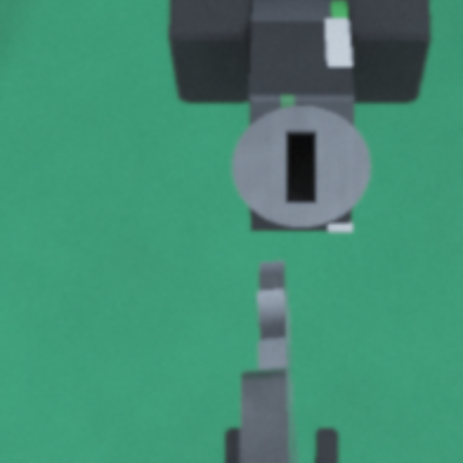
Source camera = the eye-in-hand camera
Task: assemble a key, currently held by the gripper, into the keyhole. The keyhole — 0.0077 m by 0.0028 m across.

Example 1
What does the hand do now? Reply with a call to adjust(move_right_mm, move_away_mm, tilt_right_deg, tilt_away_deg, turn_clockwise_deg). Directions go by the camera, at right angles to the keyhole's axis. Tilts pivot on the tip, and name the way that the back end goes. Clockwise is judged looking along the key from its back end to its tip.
adjust(2.6, -2.7, -1, 0, 5)

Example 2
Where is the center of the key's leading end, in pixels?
(273, 272)

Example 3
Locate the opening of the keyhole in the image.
(301, 166)

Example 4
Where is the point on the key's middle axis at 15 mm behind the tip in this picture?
(275, 385)

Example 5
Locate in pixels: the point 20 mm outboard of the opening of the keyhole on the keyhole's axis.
(304, 295)

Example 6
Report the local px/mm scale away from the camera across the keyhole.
9.3

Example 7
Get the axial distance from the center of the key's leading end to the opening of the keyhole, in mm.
12.8

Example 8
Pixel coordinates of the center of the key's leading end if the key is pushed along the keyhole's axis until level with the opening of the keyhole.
(274, 191)

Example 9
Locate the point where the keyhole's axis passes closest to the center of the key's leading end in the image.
(303, 245)

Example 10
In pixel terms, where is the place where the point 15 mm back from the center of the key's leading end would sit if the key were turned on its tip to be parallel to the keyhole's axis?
(272, 385)
